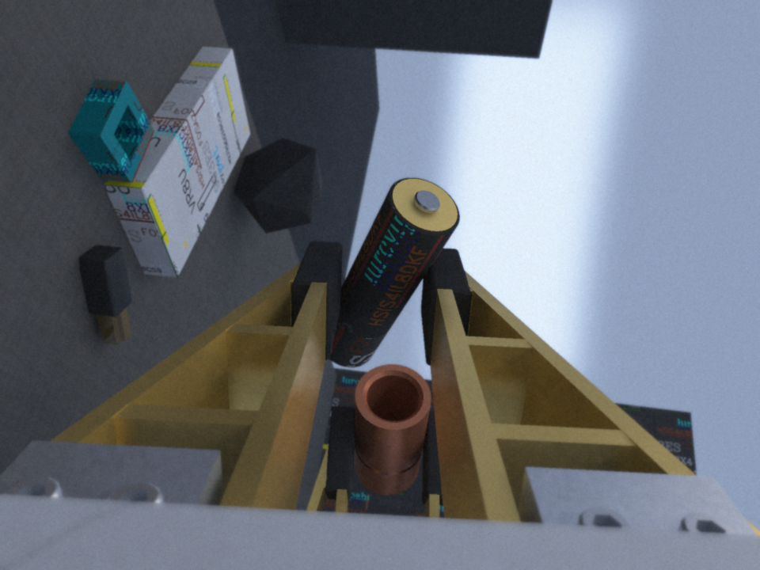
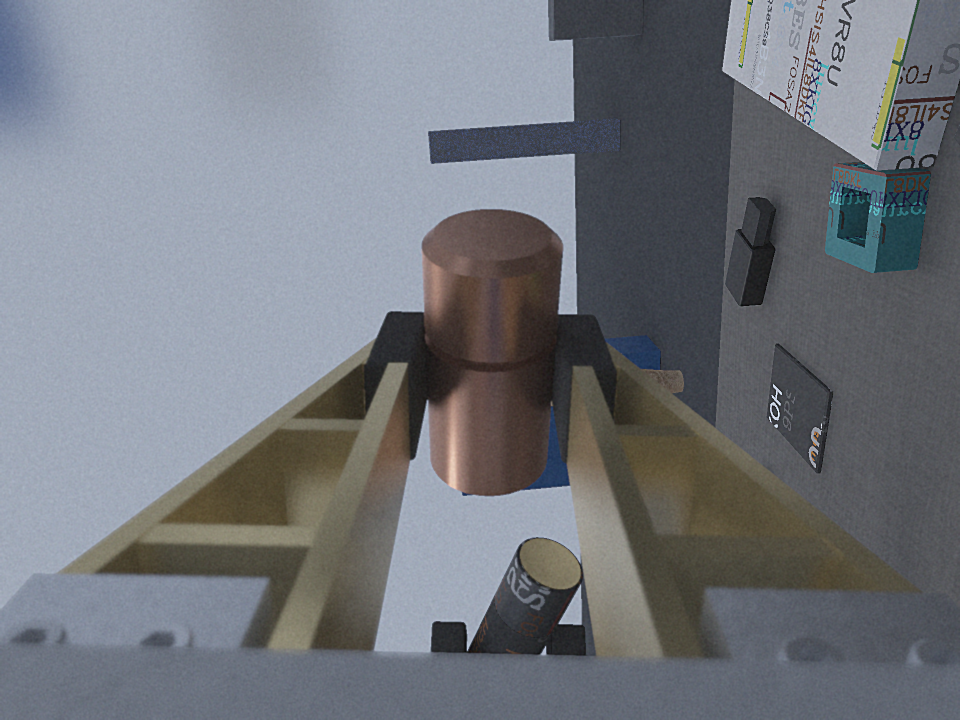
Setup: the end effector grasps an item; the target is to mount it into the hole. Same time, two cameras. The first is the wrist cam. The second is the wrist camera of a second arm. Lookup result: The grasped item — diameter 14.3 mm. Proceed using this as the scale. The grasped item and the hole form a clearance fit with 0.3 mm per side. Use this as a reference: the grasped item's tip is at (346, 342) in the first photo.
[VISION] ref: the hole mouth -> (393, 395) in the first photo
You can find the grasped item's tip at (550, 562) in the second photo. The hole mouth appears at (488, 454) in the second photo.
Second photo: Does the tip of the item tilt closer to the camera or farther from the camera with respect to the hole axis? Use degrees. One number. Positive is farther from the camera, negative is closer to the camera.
5
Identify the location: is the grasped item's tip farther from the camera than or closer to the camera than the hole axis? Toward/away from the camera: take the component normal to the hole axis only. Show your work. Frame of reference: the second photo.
The second photo: tip at (550, 562), hole at (488, 454)
The first photo: tip at (346, 342), hole at (393, 395)
Let g be the gap along the axis, d the offset away from the second photo's camera, and s the offset to the right in the second photo
s ≈ 12.9 mm
In the second photo it looks 21.2 mm out along the axis: 0.74 g - 0.67 d + 0.04 s = 21.2
In the first photo it looks 11.6 mm out along the axis: 0.53 g + 0.84 d - 0.1 s = 11.6
Solving: g = 26.6 mm, d = -1.5 mm
Answer: closer
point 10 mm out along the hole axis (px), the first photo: (395, 375)
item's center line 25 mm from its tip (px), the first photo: (380, 283)
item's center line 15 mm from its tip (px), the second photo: (524, 611)
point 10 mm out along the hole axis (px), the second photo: (487, 493)
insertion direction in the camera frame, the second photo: [0.01, -0.82, -0.57]
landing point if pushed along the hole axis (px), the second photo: (559, 464)
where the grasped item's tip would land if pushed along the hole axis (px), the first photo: (347, 400)
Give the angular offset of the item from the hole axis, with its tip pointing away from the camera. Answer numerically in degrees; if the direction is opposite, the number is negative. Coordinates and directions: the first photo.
4
